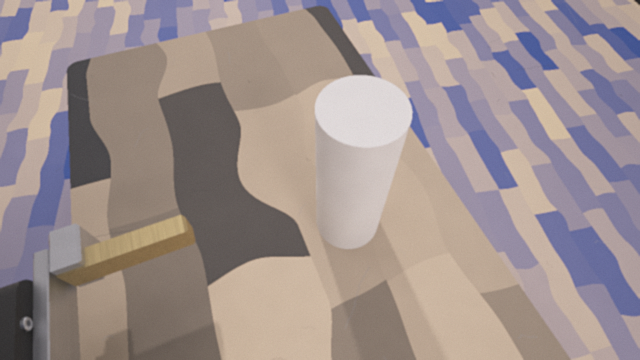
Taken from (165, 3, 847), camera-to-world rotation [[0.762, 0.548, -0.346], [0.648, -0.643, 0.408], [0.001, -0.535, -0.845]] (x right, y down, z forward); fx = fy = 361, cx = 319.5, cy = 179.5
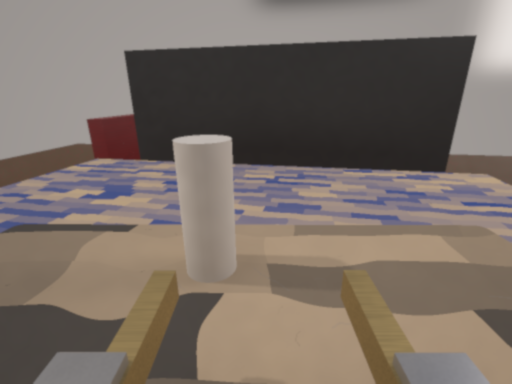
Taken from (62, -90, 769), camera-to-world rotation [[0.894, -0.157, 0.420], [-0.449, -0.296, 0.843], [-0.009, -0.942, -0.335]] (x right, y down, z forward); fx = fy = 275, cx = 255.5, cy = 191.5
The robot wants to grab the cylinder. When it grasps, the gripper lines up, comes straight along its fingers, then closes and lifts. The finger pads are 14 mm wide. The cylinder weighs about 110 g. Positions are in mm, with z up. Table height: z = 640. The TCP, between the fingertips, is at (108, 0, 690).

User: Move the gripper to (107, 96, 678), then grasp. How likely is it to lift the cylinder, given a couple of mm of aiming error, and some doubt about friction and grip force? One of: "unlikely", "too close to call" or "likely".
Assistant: likely
